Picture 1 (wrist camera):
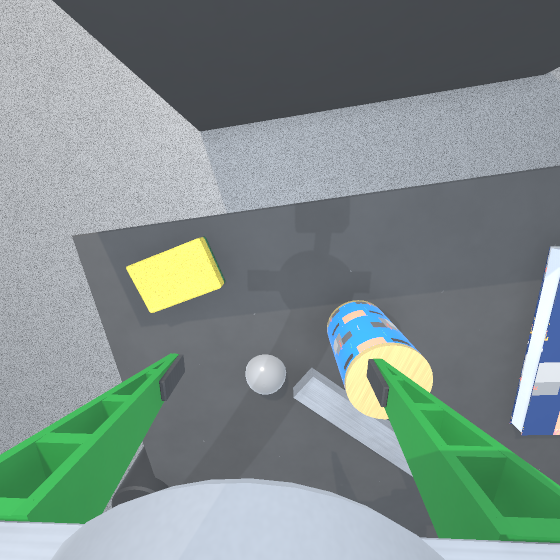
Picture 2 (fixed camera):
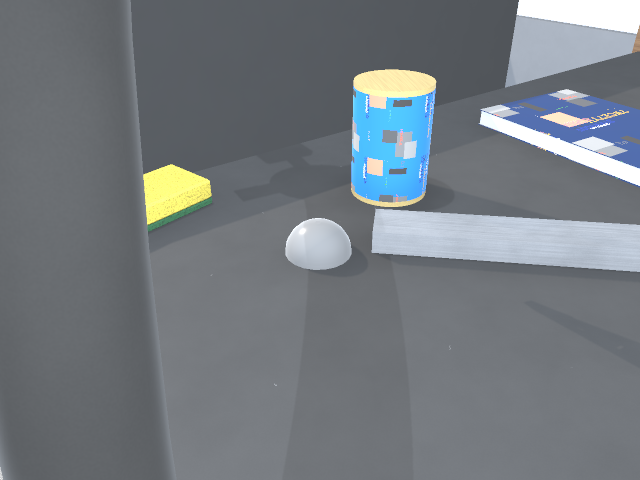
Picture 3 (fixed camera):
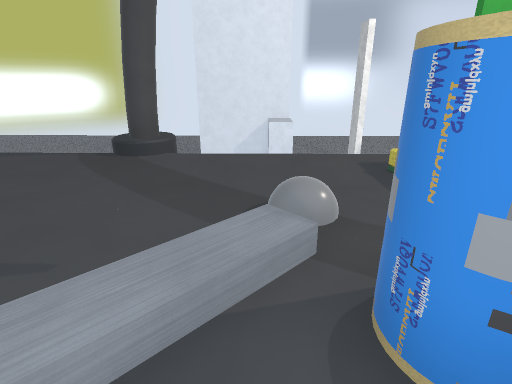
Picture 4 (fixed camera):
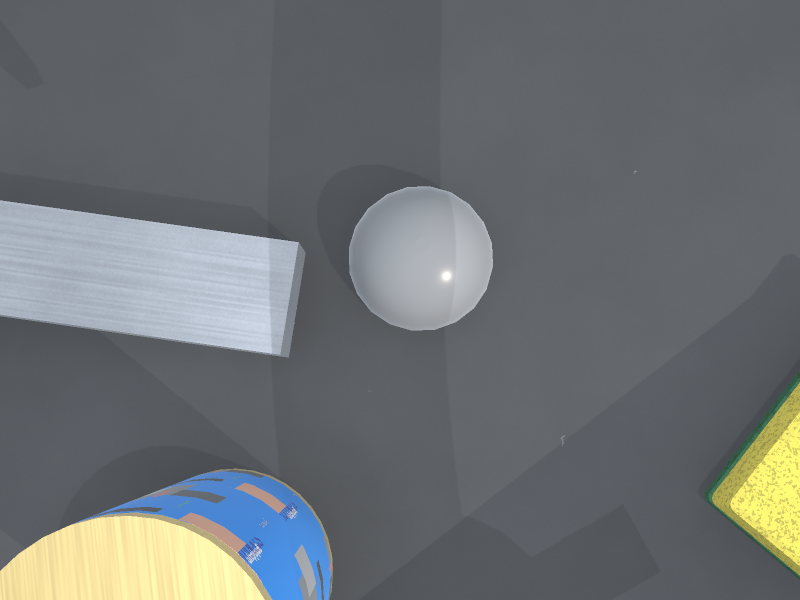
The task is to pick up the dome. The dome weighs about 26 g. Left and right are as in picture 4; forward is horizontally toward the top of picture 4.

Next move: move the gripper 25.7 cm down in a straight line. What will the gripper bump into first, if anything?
The table
